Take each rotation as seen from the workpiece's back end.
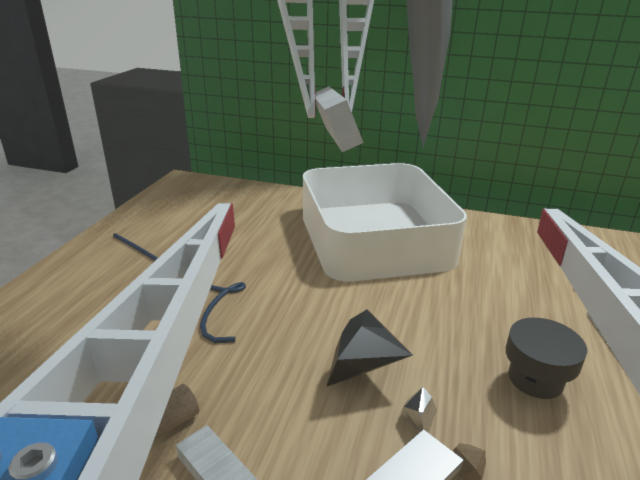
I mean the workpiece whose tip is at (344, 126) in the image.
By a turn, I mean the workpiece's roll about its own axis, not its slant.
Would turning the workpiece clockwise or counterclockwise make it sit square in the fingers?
Counterclockwise
